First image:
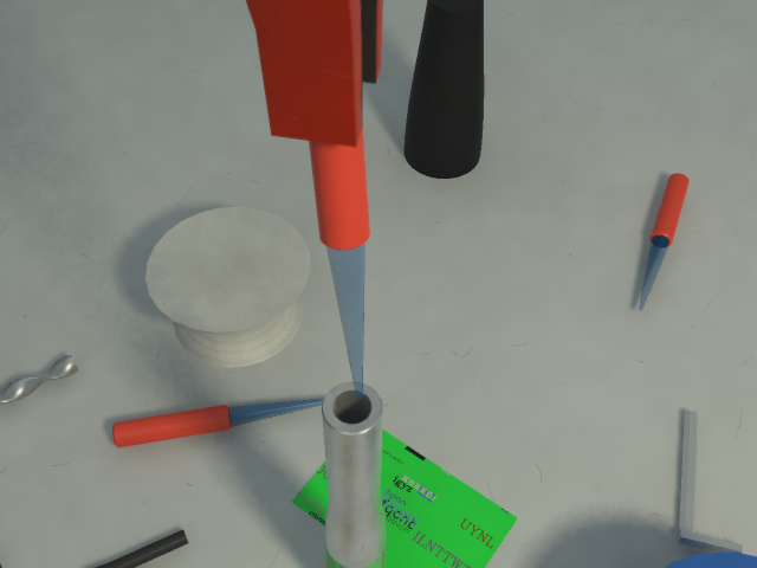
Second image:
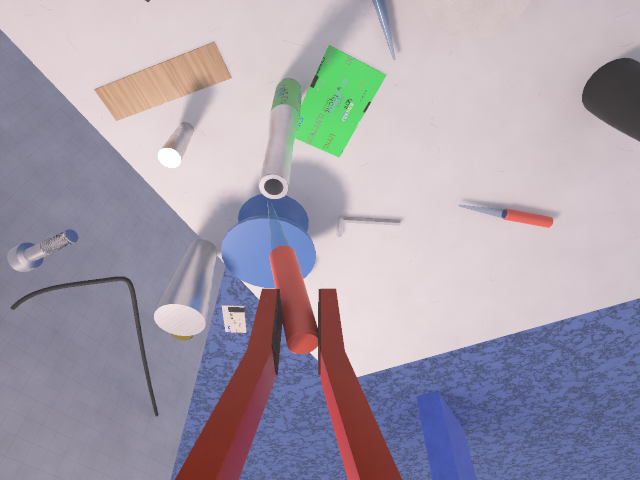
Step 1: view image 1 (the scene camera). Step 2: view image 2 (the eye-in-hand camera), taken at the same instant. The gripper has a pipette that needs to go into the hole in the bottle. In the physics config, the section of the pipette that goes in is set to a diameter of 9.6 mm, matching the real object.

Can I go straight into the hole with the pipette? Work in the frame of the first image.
No. Swing the pipette's rear end 3° right and 14° closer to the camera, pivoting on its tip. Move the pipette 2.1 mm left and 2.4 mm farther from the camera. Then push it straight in.
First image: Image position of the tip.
(359, 394)
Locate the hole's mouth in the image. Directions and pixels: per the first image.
(352, 407)
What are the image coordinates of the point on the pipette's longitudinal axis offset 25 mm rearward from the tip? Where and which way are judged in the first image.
(353, 325)
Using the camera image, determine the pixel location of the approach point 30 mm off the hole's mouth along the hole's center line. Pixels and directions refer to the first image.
(350, 347)
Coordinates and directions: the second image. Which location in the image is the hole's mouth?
(273, 187)
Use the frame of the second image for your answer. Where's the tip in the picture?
(268, 201)
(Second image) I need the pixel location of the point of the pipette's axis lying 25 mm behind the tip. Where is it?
(274, 224)
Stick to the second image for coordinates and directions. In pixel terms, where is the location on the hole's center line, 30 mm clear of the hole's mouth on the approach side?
(268, 218)
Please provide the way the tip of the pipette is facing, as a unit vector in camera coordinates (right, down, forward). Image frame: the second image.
[-0.22, -0.55, 0.81]
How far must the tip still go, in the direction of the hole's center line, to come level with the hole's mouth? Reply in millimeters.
10.6 mm
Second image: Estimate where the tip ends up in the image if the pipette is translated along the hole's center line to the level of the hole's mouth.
(270, 190)
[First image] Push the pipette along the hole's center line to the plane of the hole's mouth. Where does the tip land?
(359, 414)
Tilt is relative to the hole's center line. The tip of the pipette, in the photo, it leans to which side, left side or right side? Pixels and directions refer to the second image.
left
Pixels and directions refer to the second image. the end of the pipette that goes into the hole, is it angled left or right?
left
